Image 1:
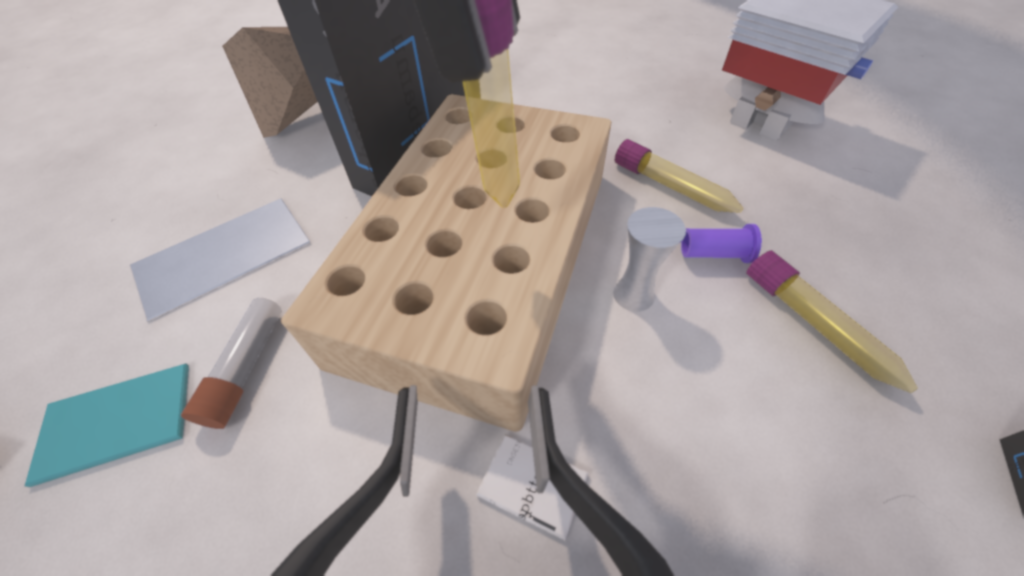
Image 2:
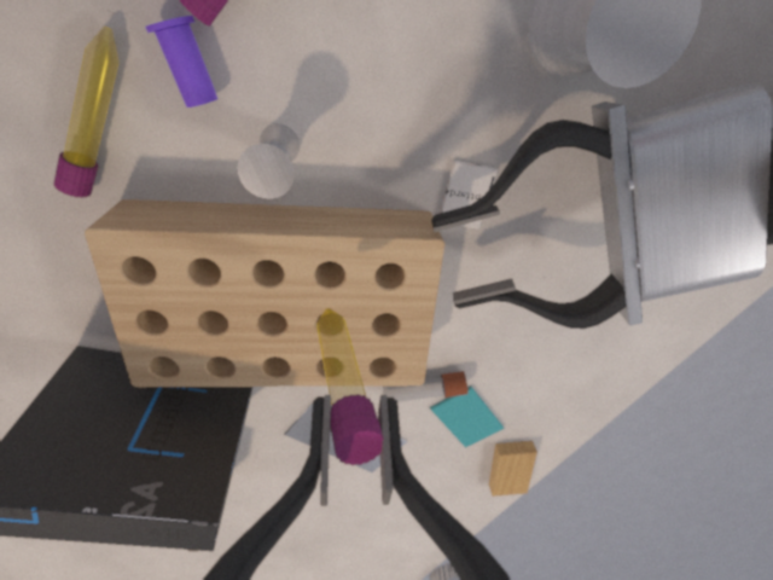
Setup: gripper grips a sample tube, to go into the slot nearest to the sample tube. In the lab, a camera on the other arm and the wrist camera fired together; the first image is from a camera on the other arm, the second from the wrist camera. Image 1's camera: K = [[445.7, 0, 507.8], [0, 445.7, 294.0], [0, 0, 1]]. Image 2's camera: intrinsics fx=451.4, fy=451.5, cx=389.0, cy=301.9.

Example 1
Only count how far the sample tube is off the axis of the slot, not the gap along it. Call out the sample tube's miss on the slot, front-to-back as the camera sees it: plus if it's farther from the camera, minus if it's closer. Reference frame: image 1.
+0.8 mm
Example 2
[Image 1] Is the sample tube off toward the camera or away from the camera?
away from the camera
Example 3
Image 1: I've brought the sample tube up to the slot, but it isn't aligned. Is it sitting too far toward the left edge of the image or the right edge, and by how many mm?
The left edge, 1.7 mm
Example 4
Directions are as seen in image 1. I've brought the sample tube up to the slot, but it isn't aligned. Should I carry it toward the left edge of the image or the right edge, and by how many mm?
The right edge, 1.7 mm
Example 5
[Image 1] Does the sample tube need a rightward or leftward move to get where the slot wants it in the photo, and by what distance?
Rightward, 1.7 mm
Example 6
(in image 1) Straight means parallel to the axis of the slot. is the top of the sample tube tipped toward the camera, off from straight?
yes
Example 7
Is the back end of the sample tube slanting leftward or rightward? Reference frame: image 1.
It slants leftward.
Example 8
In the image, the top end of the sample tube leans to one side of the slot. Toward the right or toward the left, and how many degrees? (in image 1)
Toward the left, 3°
